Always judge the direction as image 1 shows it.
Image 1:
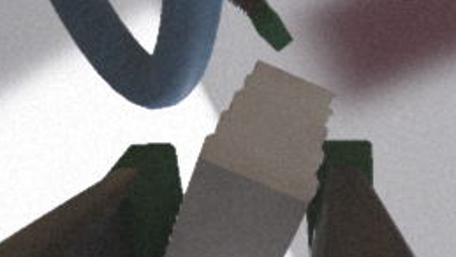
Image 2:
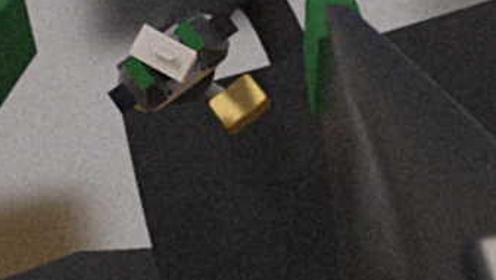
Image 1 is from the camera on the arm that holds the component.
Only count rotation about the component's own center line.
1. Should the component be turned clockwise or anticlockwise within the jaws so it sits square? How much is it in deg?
25.9° anticlockwise

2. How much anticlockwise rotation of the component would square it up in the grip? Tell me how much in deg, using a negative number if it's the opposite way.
25.9
